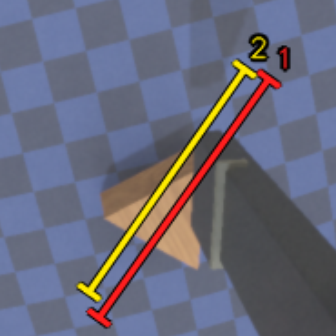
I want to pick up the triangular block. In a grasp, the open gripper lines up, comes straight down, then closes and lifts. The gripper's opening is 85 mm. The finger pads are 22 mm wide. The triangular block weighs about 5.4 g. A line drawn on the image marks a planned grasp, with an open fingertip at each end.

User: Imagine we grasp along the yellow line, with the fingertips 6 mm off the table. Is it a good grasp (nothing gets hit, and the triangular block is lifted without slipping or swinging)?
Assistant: Yes
